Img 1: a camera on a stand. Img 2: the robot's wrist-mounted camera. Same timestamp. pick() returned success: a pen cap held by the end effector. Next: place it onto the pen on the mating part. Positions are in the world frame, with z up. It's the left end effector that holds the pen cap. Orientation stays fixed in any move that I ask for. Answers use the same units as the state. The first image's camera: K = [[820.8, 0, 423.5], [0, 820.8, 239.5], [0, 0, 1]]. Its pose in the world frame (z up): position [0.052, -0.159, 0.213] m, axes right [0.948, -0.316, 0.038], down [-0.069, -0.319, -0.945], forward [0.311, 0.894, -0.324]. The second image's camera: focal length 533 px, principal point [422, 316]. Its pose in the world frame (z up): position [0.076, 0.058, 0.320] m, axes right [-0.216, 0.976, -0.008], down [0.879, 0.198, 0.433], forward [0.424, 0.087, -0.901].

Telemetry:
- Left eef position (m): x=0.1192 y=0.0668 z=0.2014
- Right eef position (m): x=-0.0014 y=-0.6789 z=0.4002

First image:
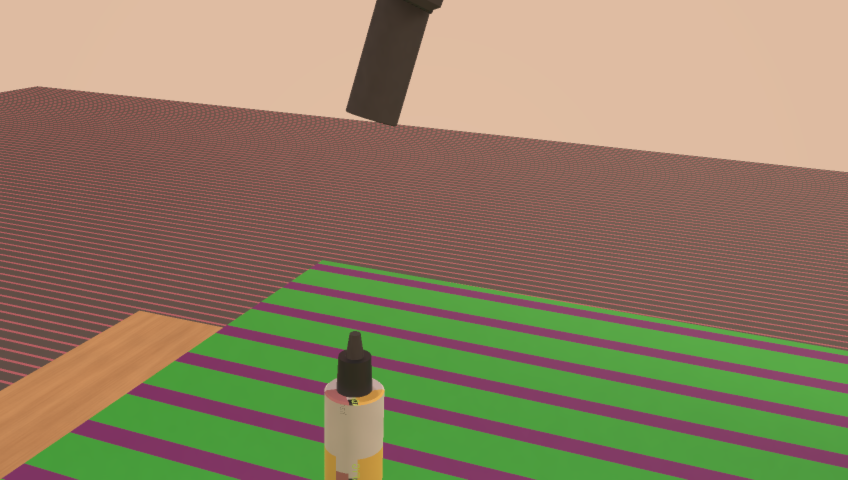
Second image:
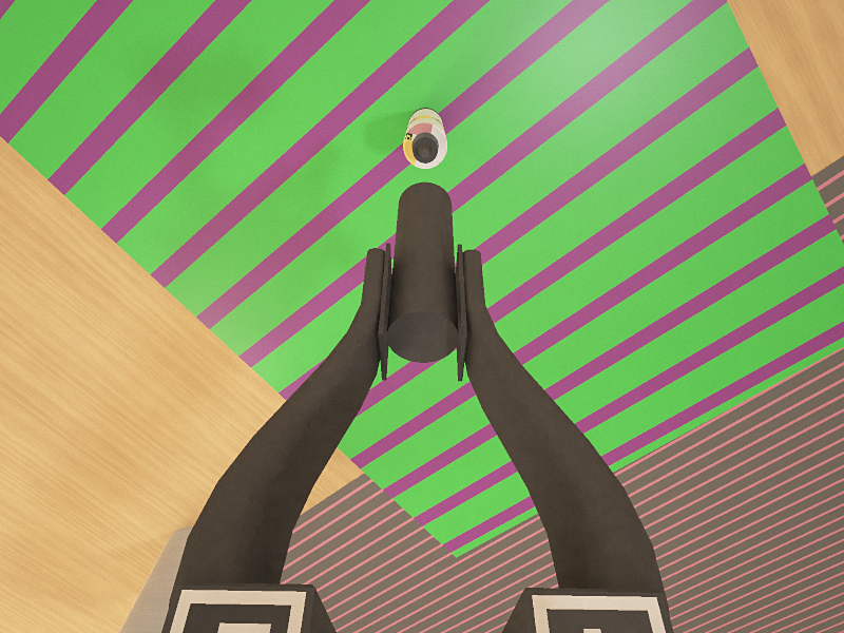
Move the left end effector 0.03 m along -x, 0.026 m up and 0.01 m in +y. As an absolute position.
x=0.0892 y=0.0768 z=0.2274
